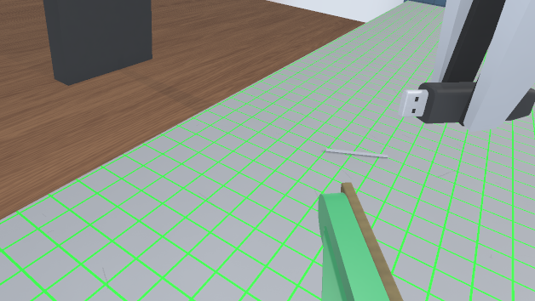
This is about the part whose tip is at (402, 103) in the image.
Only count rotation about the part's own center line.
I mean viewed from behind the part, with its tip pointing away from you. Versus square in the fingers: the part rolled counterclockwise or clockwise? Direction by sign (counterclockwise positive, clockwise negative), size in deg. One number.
-12.6
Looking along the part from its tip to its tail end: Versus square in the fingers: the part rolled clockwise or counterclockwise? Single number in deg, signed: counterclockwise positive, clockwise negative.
12.6
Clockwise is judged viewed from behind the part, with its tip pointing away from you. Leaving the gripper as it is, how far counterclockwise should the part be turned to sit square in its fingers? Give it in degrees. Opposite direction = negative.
12.6
